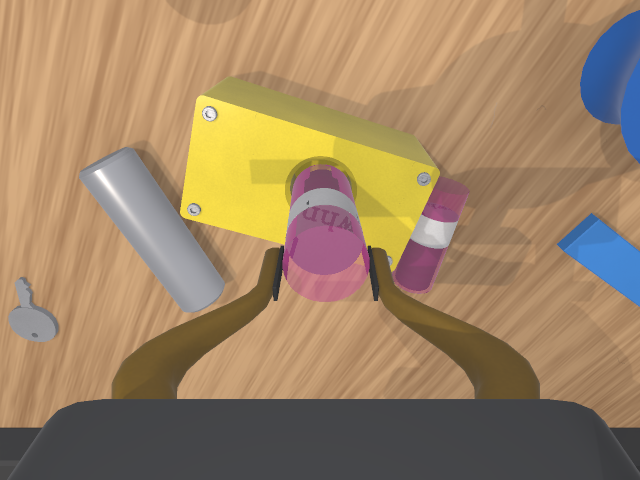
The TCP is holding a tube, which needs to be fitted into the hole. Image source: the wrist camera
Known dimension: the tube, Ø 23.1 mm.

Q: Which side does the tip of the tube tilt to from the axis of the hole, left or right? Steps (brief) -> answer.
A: Tip at (321, 192)
50 mm back along its center line: (325, 249)
If it were straight, that would be at (320, 259)
The difference has a component of 4.7 px right
At about 3.47 px/mm, that's 4.7 / 3.47 = 1.4 mm
Its tail end leans asin(1.4 / 50) = 2° that way, so its tip points left
So: Left
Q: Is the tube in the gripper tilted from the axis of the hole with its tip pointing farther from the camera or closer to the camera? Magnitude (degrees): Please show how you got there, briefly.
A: If it were straight, the tube would be seen about 23° from end-on
It's seen about 19° from end-on
Its tail end leans 23 - 19 = 4° closer to the camera, so its tip points farther from the camera
So: Farther, 4°
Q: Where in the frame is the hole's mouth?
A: (320, 191)
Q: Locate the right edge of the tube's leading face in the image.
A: (347, 192)
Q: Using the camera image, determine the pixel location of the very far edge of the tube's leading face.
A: (321, 216)
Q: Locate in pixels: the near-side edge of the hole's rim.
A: (321, 161)
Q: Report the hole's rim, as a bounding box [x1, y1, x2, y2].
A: [290, 161, 352, 219]
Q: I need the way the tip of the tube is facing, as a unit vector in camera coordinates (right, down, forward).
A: [-0.03, -0.44, 0.90]
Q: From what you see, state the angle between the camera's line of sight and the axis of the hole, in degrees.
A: 23°
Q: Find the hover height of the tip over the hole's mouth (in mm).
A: 2.2 mm
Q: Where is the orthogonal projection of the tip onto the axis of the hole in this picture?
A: (320, 193)
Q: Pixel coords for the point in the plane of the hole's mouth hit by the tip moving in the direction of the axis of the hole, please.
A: (321, 190)
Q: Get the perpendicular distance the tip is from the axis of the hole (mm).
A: 0.6 mm
